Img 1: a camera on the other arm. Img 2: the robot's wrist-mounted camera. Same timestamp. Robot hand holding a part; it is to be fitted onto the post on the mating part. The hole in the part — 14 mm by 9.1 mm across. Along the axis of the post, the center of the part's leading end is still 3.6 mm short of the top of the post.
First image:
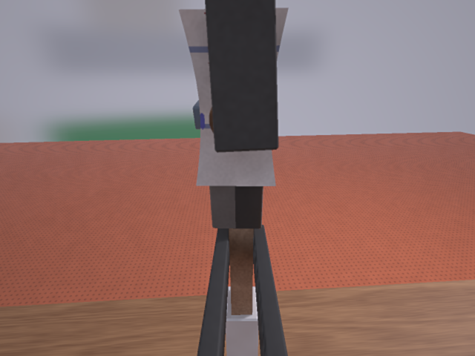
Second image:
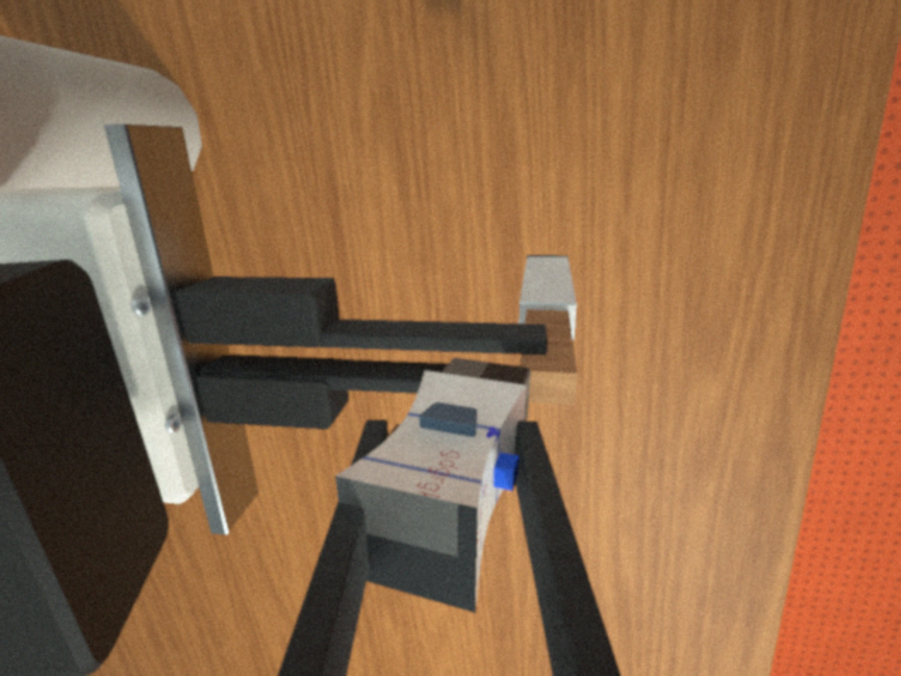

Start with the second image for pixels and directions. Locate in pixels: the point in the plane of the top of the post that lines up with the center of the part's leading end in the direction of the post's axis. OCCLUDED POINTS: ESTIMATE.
x=491, y=381
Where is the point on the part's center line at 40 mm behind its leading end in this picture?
x=427, y=505
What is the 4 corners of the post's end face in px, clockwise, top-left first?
x=518, y=370, x=577, y=373, x=574, y=405, x=518, y=401
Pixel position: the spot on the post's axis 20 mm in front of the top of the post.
x=547, y=435
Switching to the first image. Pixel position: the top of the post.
x=240, y=201
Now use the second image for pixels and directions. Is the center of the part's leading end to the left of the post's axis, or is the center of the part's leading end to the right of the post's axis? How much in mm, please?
Left, 13 mm
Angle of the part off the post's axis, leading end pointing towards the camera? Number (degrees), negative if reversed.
0.8
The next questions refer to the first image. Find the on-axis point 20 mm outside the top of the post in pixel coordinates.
x=240, y=144
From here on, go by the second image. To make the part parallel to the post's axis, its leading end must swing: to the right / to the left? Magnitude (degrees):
Left, 7.7°
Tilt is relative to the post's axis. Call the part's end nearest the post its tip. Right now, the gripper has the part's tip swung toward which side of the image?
Right
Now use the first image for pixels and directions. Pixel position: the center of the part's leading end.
x=237, y=209
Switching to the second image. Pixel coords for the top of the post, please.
x=546, y=387
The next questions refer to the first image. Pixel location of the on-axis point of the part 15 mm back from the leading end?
x=237, y=162
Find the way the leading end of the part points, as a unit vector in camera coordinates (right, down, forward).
[0.01, 0.88, 0.47]
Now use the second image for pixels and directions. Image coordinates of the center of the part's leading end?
x=489, y=388
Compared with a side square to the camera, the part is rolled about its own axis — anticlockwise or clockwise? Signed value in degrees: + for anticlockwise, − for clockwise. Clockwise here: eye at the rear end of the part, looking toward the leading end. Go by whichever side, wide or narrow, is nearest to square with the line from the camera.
23.0
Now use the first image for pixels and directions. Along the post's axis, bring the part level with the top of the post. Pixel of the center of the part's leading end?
x=237, y=220
